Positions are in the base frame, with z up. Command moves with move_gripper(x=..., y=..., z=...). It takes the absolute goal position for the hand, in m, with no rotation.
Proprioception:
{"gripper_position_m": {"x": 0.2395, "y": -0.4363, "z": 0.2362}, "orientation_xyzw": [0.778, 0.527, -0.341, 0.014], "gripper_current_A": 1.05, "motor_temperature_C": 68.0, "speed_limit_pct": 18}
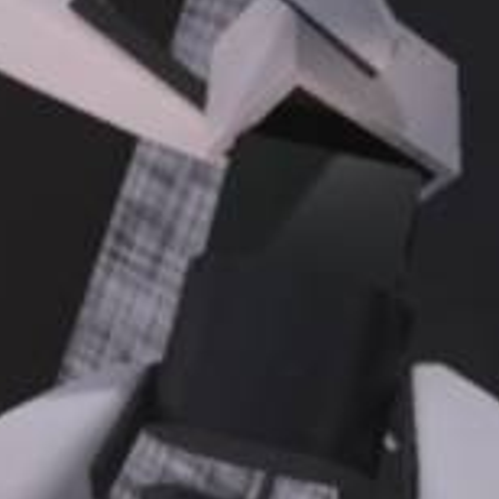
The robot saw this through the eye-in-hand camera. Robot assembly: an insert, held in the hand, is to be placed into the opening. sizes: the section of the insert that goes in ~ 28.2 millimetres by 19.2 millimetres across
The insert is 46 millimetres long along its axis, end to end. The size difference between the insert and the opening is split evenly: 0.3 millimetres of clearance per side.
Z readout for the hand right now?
0.2362
